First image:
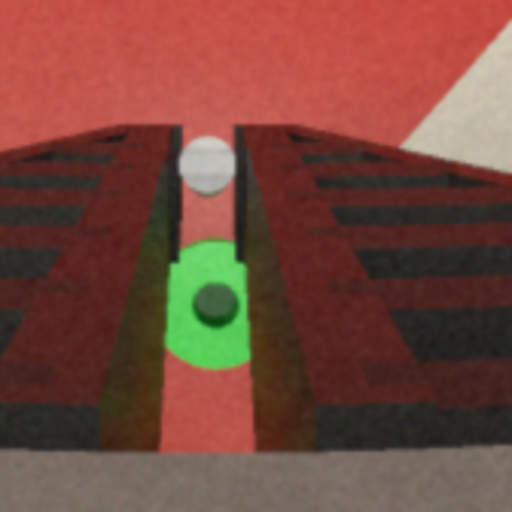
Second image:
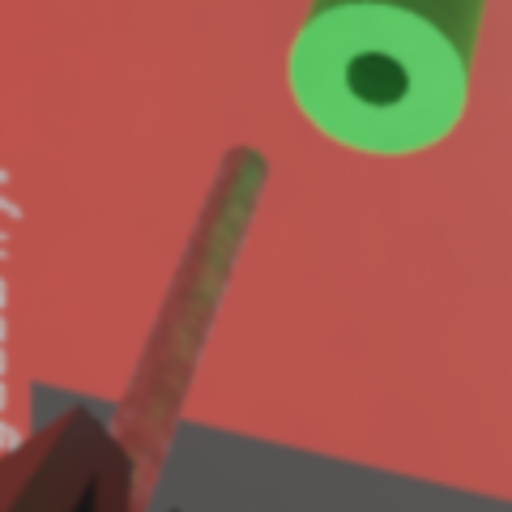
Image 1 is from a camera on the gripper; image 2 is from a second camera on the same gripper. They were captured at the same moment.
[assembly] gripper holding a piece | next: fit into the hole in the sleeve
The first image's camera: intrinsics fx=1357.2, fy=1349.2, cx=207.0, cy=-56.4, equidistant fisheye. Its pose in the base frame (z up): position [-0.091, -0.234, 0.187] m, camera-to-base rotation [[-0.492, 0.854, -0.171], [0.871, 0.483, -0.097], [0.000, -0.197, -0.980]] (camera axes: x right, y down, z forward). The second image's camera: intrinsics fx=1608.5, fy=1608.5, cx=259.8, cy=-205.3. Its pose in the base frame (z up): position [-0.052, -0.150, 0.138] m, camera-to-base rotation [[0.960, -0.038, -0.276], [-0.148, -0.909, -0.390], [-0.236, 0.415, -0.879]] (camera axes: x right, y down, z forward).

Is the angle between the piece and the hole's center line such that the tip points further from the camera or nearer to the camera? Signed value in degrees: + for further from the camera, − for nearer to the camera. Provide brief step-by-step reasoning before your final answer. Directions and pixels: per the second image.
If it were straight, the piece would be seen about 40° from end-on
It's seen about 40° from end-on
Its tail end leans 40 - 40 = 0°
Answer: 0
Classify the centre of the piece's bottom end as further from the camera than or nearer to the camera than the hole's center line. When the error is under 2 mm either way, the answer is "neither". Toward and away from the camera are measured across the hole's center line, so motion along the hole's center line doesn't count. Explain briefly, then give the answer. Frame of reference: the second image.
Tip at (245, 166), hole at (376, 79)
Gap along the axis ≈ 1.5 mm
Pushed straight in, it lands at (249, 156)
Its miss has a component of 115.6 px further from the camera
Scale that way ≈ 9.04 px/mm
Offset = 115.6 / 9.04 = 12.8 mm
Answer: Further
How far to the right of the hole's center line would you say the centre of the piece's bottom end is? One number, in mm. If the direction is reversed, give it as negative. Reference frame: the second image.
-8.3
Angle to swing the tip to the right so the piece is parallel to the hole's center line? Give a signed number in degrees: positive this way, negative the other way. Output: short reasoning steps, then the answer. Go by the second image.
Tip at (245, 166)
30 mm back along its center line: (145, 419)
If it were straight, that would be at (145, 419)
The difference has a component of 0.0 px to the right
At about 13.69 px/mm, that's 0.0 / 13.69 = 0.0 mm
Its tail end leans asin(0.0 / 30) = 0° that way
Answer: 0
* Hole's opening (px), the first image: (216, 305)
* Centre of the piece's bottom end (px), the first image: (207, 179)
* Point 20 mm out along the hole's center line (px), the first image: (217, 318)
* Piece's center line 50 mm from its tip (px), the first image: (207, 165)
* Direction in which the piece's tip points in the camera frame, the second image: [0.24, -0.42, 0.88]
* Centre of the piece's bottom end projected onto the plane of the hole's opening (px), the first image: (207, 179)
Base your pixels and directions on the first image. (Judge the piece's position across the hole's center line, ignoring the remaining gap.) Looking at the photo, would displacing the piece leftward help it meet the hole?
No
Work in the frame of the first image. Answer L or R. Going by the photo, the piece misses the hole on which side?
L
